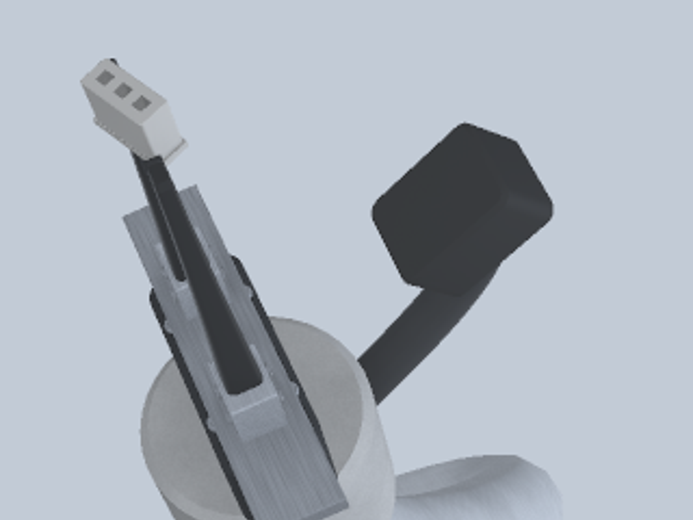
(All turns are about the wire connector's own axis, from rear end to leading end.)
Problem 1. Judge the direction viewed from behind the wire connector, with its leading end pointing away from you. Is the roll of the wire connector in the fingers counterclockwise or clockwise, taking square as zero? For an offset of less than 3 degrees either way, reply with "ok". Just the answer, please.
clockwise

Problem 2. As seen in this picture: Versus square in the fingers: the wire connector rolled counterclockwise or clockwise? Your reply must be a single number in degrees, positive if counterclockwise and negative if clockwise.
24

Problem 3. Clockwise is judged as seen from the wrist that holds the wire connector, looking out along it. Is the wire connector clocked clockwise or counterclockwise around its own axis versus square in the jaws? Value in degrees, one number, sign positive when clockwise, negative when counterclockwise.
24

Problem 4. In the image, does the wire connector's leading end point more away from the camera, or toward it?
toward

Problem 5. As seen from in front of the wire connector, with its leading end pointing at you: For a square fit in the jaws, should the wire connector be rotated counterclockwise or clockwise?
clockwise
